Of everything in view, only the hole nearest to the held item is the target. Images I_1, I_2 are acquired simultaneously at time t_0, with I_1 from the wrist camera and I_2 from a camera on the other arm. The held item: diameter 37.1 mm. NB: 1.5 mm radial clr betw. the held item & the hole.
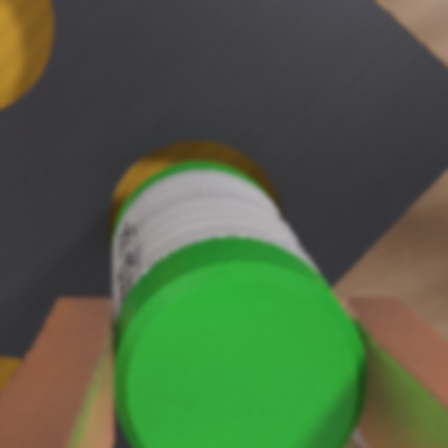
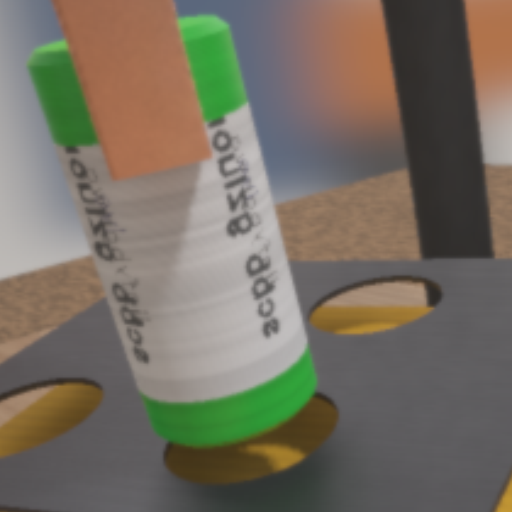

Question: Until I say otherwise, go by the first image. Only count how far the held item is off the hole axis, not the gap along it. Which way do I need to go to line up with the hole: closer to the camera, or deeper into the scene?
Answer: Closer to the camera.
